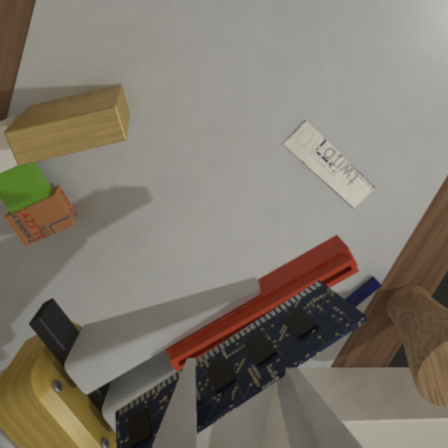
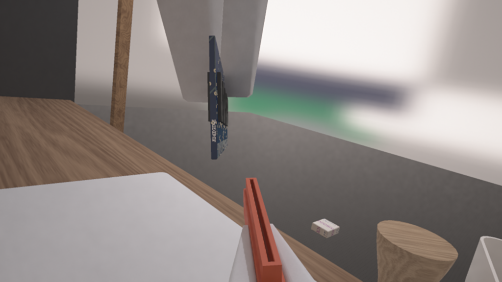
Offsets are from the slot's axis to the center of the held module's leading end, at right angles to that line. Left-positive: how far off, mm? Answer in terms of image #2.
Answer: 15 mm
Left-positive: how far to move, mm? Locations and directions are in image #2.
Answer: -15 mm
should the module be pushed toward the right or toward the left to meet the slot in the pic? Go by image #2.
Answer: toward the right
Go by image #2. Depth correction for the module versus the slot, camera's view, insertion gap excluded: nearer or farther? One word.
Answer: farther
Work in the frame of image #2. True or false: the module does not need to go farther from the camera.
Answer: False
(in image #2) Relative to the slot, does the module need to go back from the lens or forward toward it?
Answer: Back from the lens, 14 mm.
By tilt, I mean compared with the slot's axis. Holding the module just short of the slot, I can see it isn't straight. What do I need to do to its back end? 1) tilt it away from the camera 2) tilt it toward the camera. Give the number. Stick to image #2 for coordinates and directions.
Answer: 2
